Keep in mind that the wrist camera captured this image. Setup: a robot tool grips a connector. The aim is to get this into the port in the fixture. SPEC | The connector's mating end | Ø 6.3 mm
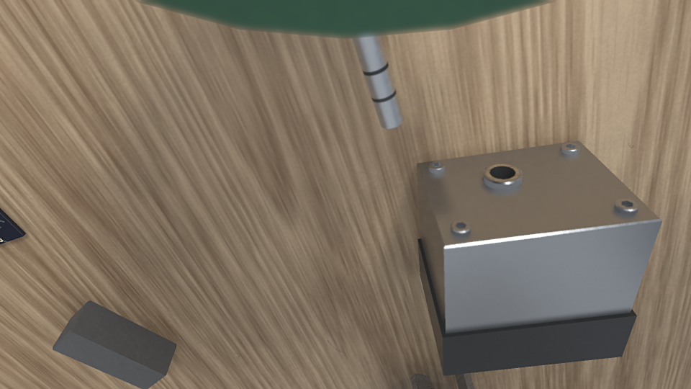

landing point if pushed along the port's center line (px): x=398, y=185
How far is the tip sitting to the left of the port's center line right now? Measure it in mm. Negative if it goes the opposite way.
29.3
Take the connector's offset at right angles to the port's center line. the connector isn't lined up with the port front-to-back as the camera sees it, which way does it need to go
back, away from the camera
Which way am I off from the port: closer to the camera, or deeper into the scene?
Closer to the camera.
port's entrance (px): x=502, y=172
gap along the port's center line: 19.7 mm
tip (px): x=392, y=124
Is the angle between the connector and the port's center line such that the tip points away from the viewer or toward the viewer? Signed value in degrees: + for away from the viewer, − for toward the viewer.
8
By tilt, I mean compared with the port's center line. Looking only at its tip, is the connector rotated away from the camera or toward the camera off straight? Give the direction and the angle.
Away from the camera, 8°
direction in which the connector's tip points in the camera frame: [0.32, 0.72, 0.62]
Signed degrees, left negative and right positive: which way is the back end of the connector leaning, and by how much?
-9°
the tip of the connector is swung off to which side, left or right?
right
